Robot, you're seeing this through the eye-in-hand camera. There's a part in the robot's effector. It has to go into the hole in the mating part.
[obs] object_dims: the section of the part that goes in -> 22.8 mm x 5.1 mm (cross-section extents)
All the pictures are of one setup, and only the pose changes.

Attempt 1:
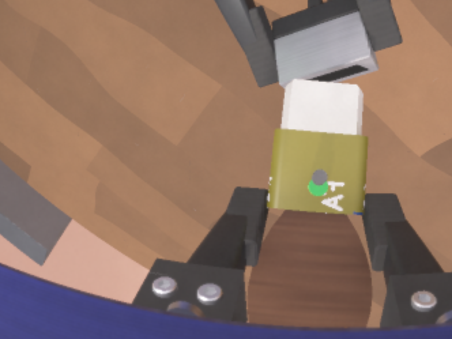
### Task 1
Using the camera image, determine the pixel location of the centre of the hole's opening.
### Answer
(329, 77)

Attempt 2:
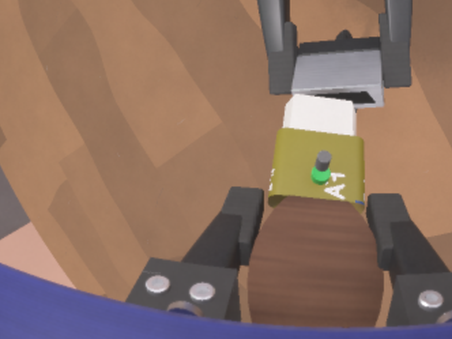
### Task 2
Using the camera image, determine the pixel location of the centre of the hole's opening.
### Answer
(338, 99)

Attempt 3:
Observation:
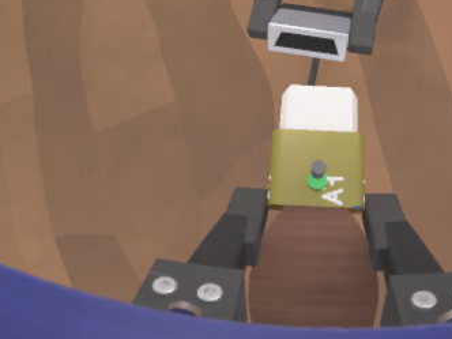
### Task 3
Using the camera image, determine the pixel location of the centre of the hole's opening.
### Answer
(306, 43)

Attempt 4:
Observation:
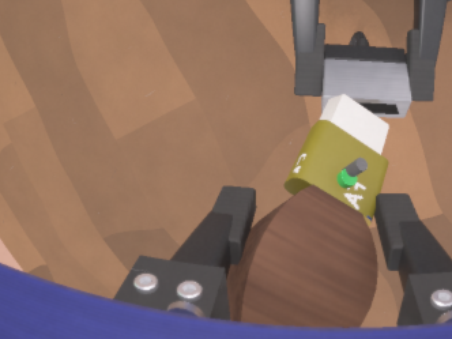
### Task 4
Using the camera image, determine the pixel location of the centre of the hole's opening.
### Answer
(365, 108)

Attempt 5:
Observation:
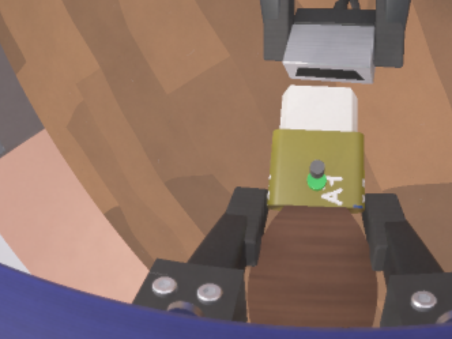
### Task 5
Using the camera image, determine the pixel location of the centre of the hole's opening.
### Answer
(327, 73)

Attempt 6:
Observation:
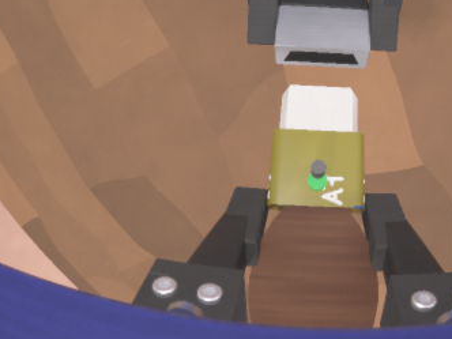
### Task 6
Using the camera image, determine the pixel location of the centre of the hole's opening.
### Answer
(321, 57)

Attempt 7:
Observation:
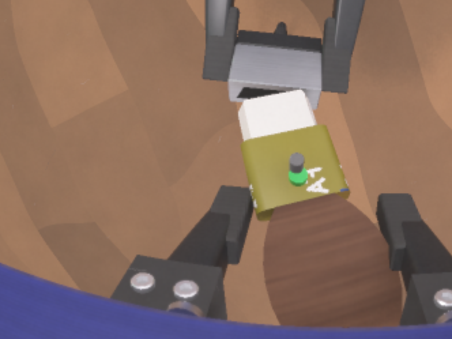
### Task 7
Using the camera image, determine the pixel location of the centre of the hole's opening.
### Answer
(273, 95)

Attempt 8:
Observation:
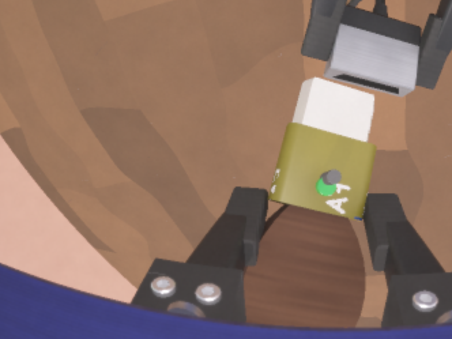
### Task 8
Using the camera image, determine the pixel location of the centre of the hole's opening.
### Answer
(368, 83)
